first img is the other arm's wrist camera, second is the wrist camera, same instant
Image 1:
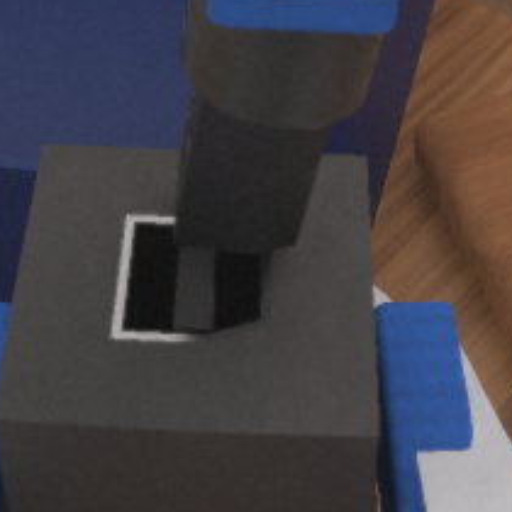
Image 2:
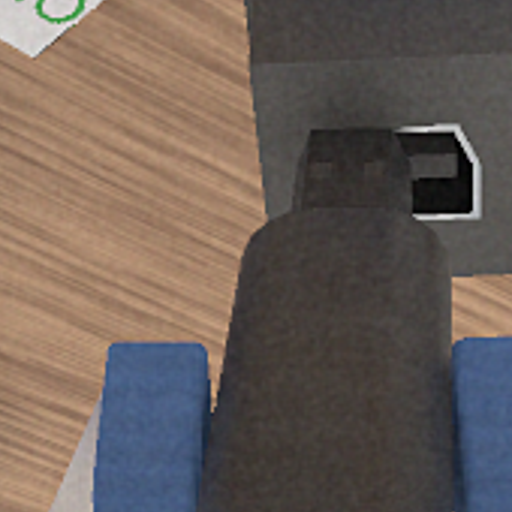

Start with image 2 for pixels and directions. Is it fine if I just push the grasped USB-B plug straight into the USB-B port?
No. Swing the grasped USB-B plug's rear end 2 deg right and 9 deg to the far side, pivoting on its tip. Move the grasped USB-B plug 4.2 mm right and 2.1 mm to the far side. Then push it straight in.
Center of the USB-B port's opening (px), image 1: (194, 278)
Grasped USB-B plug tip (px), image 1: (235, 207)
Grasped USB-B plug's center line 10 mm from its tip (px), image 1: (265, 81)
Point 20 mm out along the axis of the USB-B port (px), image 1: (193, 12)
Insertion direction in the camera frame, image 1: [0.00, 0.78, 0.62]
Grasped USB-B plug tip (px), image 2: (354, 171)
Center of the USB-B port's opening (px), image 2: (412, 174)
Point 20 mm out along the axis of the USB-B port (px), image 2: (420, 379)
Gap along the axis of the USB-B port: 1.9 mm
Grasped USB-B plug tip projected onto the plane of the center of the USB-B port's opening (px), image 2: (354, 153)
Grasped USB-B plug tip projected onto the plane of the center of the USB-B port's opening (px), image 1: (234, 228)
